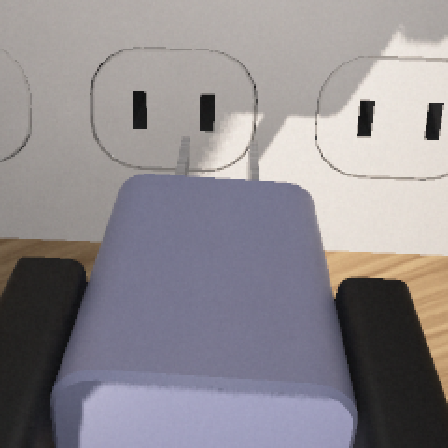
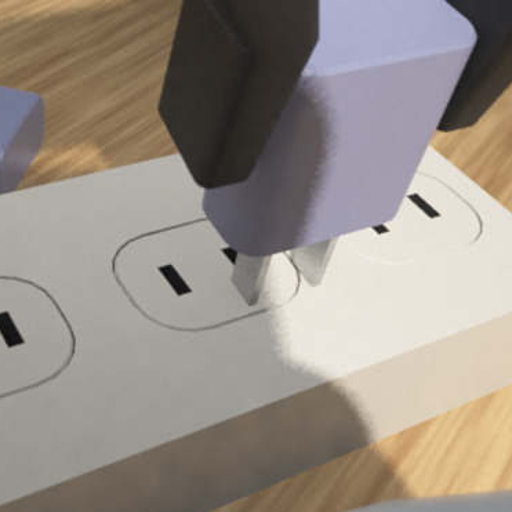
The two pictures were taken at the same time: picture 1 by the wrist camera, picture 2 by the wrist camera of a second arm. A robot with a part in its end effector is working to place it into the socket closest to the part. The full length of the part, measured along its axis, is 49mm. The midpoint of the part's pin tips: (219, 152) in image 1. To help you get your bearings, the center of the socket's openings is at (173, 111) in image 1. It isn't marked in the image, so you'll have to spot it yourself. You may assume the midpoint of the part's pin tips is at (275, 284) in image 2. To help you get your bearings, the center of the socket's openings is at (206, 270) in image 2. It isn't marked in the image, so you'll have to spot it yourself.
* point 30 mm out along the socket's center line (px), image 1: (147, 214)
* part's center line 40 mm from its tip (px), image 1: (207, 355)
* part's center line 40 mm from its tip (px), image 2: (343, 81)
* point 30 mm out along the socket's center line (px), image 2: (234, 118)
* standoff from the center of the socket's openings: 0 mm
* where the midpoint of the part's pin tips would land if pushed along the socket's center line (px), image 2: (274, 285)
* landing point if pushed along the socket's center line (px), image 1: (219, 151)

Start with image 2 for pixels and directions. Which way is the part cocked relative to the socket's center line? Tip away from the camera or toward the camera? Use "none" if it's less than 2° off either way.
away

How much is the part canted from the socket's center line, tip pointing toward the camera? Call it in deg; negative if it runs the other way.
-4

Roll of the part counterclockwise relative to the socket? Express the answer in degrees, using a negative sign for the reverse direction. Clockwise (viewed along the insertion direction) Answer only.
-1

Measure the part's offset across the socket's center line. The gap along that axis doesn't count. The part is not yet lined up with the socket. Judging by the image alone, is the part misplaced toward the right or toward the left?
Toward the right

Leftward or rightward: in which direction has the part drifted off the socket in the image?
Rightward
